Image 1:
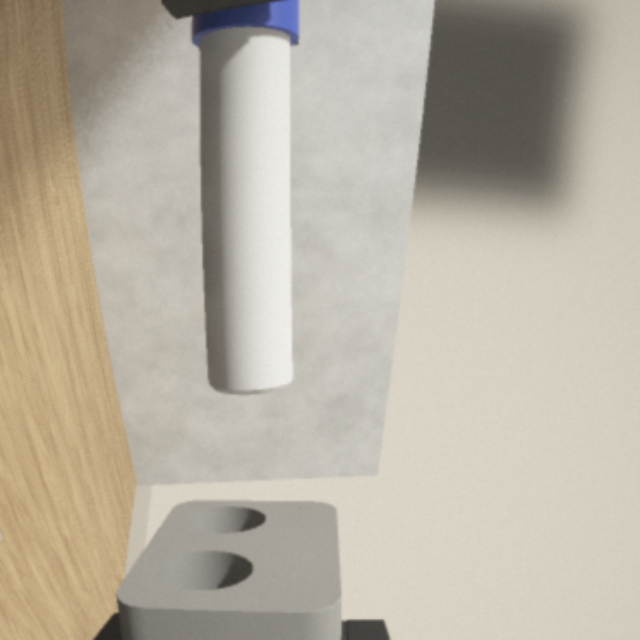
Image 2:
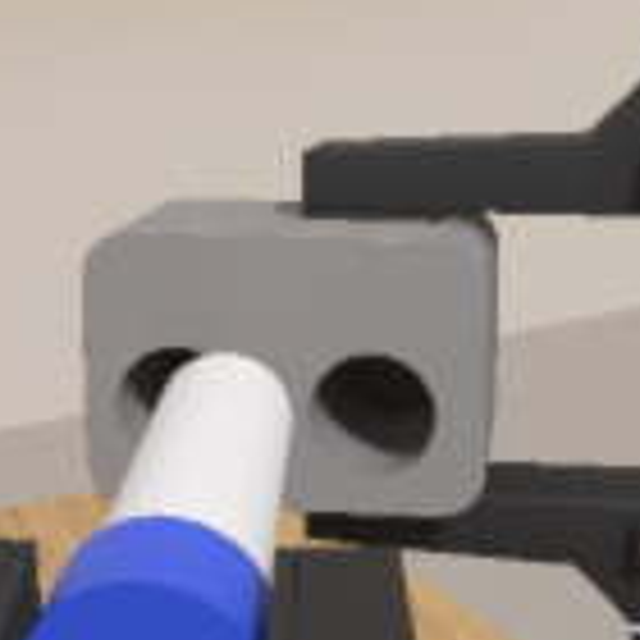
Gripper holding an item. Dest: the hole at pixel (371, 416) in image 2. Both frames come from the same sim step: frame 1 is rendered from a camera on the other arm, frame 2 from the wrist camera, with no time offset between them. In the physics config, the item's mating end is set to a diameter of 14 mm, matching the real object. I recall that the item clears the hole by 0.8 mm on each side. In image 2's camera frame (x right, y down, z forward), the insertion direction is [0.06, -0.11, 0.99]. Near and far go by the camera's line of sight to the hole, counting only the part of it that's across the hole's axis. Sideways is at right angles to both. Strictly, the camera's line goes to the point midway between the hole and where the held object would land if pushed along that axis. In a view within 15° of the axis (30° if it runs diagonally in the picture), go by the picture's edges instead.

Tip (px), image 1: (250, 385)
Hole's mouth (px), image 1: (205, 569)
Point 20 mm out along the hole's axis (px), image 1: (199, 447)
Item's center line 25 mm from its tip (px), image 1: (246, 233)
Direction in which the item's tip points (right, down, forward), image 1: [0.00, 0.92, 0.39]
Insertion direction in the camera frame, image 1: [-0.01, 0.96, 0.29]
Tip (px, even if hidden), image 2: (226, 416)
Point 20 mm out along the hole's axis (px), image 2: (351, 461)
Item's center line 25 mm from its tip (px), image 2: (204, 489)
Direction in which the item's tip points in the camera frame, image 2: [-0.05, -0.13, 0.99]
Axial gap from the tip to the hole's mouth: 27.7 mm
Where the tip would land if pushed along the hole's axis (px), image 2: (270, 359)
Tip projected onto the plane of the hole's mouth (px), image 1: (253, 541)
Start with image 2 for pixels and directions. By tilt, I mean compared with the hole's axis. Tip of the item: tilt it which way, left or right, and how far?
6° to the right
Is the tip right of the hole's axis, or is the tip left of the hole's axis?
Left
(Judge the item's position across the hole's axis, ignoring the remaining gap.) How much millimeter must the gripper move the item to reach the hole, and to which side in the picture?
13.9 mm to the right
